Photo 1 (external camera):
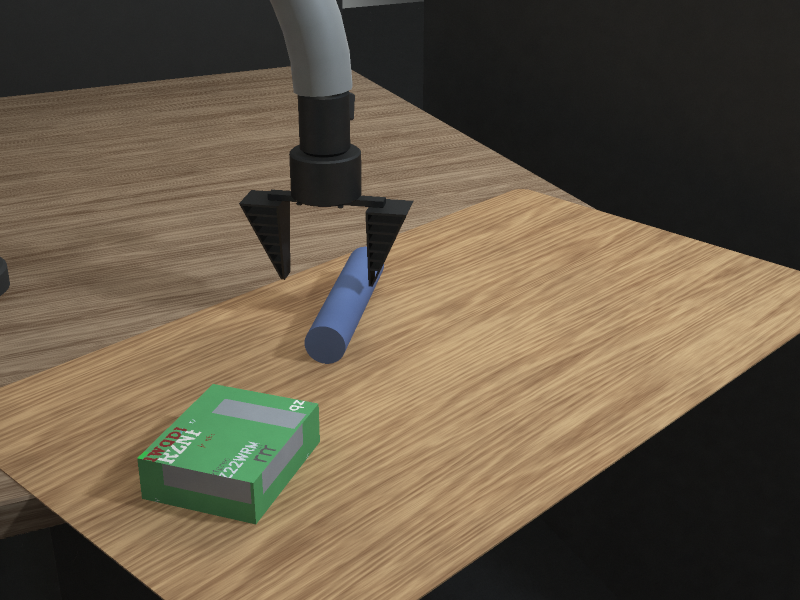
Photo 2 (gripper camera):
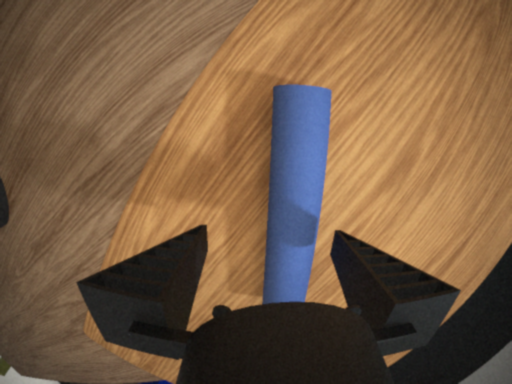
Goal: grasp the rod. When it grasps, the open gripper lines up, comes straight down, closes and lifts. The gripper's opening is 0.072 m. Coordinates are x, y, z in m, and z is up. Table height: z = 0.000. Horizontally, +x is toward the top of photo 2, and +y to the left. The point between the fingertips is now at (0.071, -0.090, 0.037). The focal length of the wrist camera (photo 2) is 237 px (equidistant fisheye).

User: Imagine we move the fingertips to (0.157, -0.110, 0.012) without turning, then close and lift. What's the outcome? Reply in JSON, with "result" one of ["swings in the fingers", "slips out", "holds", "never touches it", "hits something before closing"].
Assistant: {"result": "holds"}

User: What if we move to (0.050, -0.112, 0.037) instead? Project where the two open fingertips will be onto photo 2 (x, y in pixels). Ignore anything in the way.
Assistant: (247, 268) and (359, 268)

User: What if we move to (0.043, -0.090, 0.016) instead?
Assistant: (216, 257) and (318, 260)

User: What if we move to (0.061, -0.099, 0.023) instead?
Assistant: (227, 240) and (337, 243)

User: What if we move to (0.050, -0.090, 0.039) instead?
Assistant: (210, 269) and (328, 272)

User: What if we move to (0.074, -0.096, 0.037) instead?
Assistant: (218, 233) and (343, 237)

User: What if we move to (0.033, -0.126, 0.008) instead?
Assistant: (268, 263) and (358, 262)
